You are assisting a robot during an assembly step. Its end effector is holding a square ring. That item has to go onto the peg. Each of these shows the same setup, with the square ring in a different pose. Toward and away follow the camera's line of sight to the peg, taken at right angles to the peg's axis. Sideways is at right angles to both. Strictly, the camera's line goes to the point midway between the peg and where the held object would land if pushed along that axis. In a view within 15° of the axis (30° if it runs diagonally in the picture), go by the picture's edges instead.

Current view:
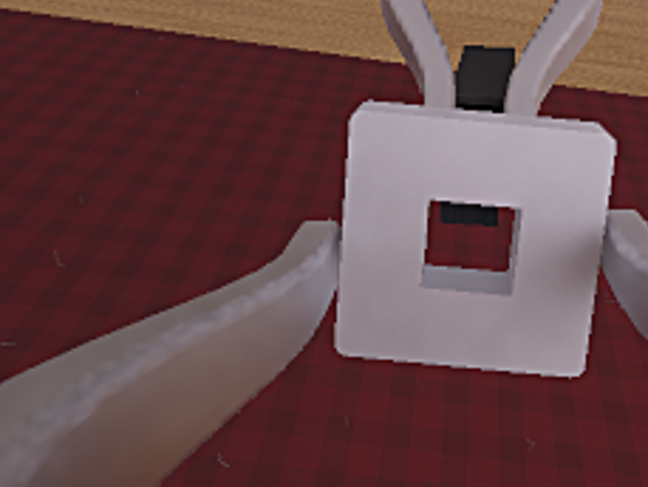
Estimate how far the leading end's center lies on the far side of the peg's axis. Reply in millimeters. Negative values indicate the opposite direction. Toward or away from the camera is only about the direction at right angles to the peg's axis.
1
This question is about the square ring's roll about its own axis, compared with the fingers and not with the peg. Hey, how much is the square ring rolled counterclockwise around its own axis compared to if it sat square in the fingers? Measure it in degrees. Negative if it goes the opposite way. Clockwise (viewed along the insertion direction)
-8
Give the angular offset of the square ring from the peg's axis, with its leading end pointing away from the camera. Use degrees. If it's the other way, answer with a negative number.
9
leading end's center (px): [470, 228]
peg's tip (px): [469, 198]
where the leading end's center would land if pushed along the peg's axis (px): [473, 204]

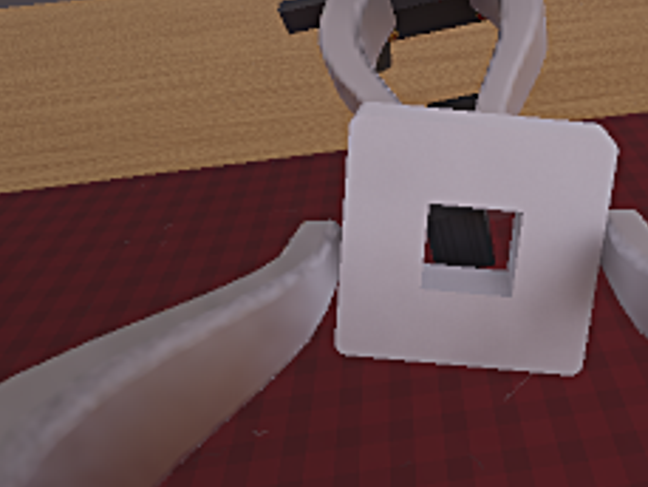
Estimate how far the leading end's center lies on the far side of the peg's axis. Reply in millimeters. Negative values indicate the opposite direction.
-5
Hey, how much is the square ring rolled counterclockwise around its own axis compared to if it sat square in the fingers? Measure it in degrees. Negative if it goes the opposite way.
-8
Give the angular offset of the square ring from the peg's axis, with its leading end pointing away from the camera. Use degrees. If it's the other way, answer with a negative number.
0
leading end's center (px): [469, 227]
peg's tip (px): [460, 243]
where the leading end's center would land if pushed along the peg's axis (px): [469, 219]

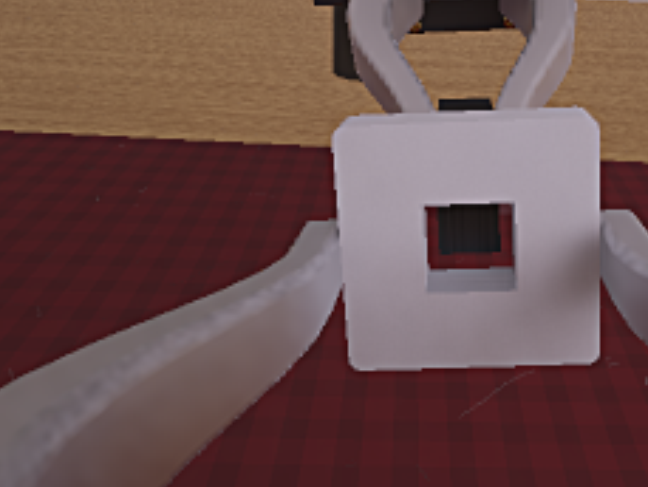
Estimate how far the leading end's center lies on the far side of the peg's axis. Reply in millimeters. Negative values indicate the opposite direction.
0
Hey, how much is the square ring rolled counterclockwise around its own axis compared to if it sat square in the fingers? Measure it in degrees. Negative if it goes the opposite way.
0
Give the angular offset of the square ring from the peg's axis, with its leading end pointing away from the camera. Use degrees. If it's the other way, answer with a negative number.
0
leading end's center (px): [469, 228]
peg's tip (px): [468, 224]
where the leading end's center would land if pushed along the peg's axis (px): [468, 224]

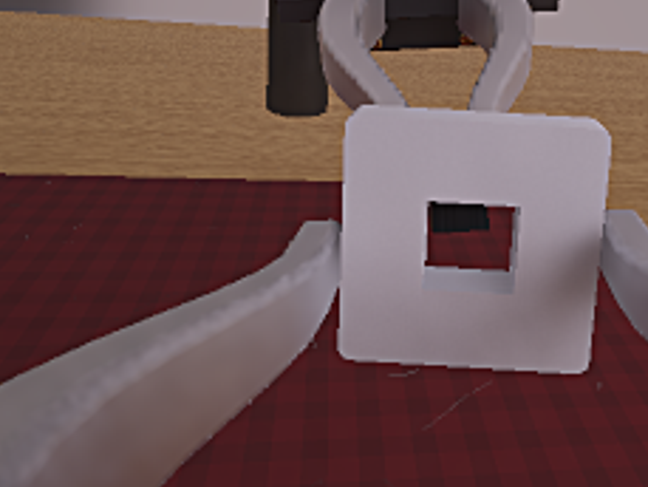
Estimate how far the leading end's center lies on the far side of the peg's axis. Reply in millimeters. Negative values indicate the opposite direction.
2
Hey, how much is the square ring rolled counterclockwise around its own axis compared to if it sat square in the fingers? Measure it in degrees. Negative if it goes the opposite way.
-6
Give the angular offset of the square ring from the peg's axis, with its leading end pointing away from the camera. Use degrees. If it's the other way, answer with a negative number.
-1
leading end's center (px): [469, 228]
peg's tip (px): [459, 204]
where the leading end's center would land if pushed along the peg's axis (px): [462, 211]

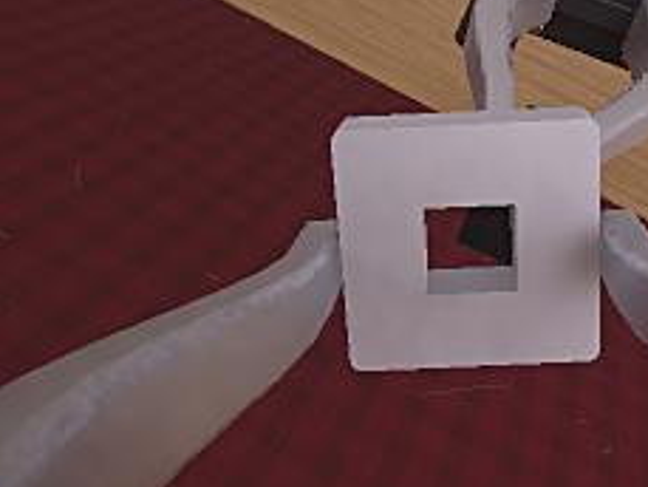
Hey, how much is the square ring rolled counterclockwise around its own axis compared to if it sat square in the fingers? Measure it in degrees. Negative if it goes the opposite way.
0
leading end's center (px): [468, 228]
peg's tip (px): [492, 227]
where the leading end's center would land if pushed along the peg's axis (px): [475, 216]
